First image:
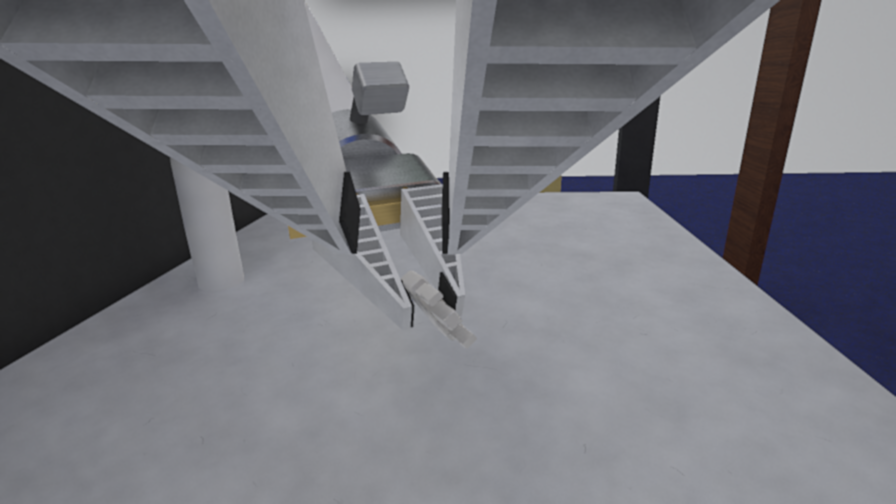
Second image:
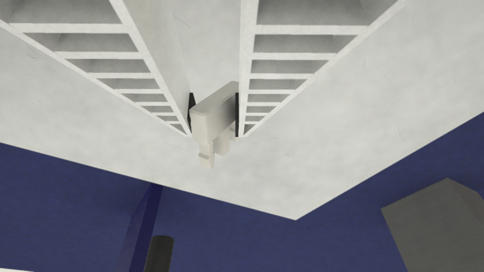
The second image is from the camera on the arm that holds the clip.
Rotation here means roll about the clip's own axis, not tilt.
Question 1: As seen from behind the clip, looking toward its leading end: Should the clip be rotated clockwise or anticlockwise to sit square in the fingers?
anticlockwise

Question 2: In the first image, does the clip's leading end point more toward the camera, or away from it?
toward

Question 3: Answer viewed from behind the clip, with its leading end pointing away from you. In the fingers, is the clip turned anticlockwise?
no

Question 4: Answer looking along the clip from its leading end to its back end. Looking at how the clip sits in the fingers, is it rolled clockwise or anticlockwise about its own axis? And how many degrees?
31° anticlockwise
